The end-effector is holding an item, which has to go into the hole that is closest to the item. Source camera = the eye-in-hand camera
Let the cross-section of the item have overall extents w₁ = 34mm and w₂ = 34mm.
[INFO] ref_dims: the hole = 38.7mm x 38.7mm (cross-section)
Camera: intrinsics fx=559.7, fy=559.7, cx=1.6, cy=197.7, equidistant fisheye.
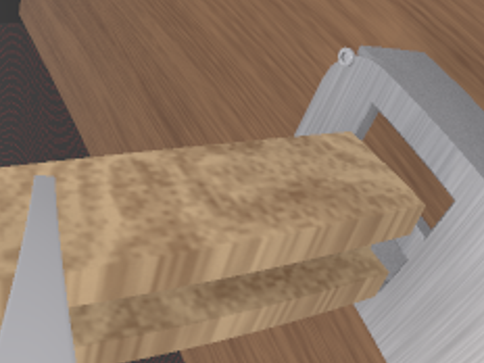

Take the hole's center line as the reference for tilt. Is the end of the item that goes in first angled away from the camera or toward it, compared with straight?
toward
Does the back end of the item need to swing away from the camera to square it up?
No
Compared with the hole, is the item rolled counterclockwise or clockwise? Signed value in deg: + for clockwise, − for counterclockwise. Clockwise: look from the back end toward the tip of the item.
-8
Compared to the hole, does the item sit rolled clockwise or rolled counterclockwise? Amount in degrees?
counterclockwise, 8°
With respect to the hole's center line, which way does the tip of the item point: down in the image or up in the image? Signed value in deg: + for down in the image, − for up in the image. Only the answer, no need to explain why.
-1
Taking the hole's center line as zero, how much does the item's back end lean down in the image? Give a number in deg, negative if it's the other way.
+1
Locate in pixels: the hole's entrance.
[378, 198]
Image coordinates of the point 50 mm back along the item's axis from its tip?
[228, 240]
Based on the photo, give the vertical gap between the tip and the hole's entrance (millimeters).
4.8 mm
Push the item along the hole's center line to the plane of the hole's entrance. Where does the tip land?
[377, 211]
